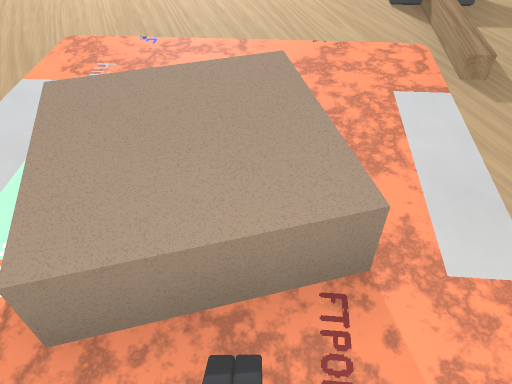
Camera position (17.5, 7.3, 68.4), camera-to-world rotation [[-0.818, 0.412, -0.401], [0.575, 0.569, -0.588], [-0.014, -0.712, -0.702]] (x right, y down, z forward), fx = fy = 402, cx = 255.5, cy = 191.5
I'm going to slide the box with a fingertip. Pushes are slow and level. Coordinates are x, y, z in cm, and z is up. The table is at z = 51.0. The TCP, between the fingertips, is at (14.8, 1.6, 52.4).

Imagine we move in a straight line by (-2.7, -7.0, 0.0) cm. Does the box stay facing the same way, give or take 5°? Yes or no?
Yes
